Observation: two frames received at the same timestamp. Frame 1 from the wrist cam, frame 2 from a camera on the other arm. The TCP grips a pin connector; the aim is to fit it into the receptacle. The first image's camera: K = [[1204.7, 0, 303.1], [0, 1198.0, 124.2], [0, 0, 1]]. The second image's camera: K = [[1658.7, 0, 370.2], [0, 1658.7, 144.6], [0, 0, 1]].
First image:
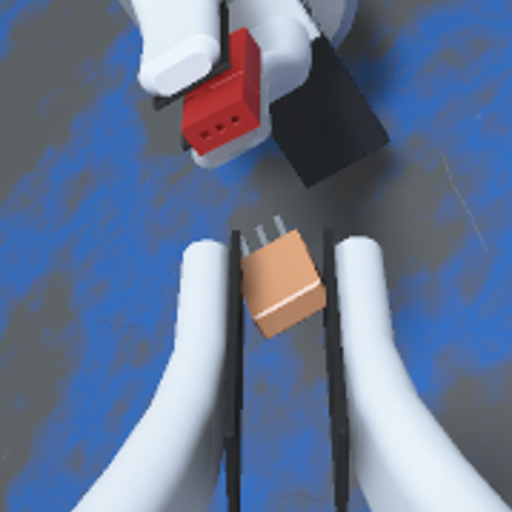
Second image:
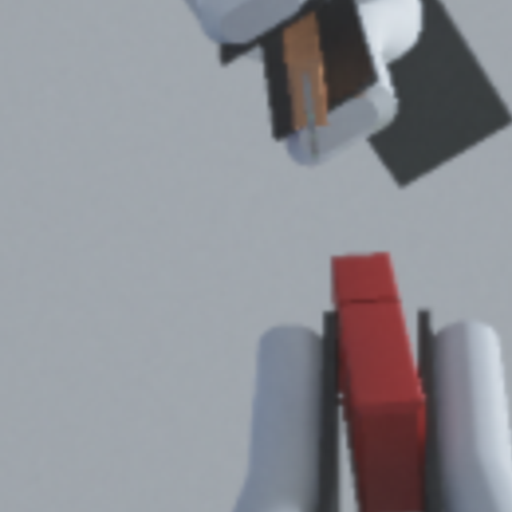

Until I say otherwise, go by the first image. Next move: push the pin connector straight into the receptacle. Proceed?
Not yet. Swing the pin connector's rear end 11° left and 7° to the far side, pivoting on its tip. Roll it 4° counterclockwise, as seen from its rear end. Shift the pin connector 5.7 mm left and 0.8 mm to the far side. Then slide it straight in.
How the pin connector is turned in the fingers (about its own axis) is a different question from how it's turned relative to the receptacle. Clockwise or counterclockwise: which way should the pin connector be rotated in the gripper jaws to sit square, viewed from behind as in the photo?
Clockwise
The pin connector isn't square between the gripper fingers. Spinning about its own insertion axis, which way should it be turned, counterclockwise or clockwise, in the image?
clockwise
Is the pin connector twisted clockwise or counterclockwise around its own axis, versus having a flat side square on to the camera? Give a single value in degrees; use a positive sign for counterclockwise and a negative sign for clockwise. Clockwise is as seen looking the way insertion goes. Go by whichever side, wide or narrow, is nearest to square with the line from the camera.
9
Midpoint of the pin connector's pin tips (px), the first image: x=259, y=228
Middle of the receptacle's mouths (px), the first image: x=220, y=128
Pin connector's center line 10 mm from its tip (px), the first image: x=276, y=268
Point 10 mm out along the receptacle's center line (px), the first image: x=217, y=165
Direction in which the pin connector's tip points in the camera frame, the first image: [-0.22, -0.39, 0.89]
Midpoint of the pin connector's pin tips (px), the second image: x=312, y=136
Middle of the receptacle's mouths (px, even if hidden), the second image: x=361, y=306
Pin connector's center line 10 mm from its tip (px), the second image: x=305, y=79
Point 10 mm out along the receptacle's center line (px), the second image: x=352, y=253
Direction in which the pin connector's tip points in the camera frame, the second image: [0.10, 0.61, -0.79]
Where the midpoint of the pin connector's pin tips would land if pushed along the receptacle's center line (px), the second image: x=331, y=255
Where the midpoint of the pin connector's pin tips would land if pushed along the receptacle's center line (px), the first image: x=261, y=124
